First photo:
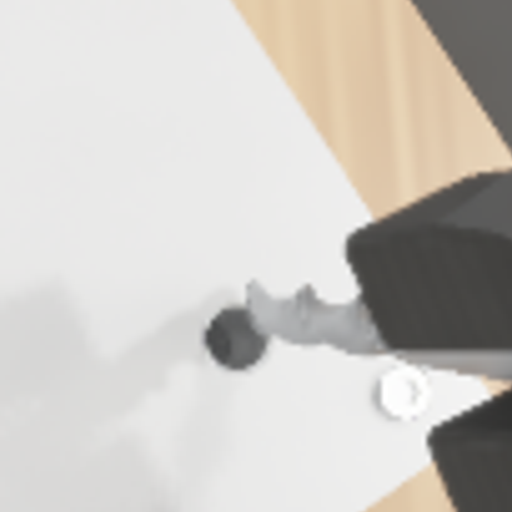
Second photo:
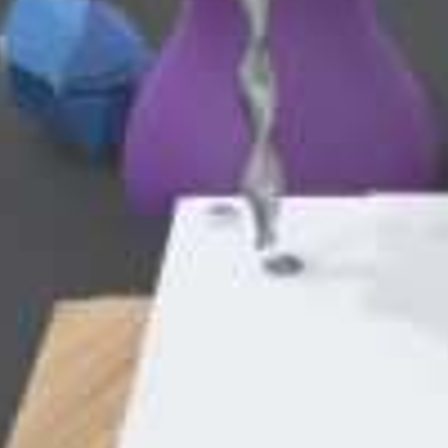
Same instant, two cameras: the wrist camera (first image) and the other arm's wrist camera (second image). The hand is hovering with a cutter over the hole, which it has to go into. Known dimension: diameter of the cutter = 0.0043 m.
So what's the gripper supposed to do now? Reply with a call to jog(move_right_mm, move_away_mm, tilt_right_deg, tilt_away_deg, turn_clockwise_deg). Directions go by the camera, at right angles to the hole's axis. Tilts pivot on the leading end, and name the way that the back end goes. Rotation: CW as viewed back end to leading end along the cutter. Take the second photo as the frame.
jog(1.9, 1.0, 1, -9, 0)
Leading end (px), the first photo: (259, 308)
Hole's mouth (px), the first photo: (238, 338)
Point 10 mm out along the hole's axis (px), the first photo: (268, 330)
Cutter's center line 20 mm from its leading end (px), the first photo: (360, 322)
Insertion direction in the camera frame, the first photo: [-0.09, 0.02, 1.00]
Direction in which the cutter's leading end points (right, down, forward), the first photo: [-0.21, -0.09, 0.97]
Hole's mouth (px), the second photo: (284, 262)
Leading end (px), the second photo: (266, 243)
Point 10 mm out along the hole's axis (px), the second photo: (281, 182)
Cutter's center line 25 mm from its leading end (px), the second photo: (252, 21)
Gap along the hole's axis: 3.2 mm
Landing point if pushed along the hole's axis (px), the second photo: (267, 268)
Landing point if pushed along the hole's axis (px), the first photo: (249, 310)
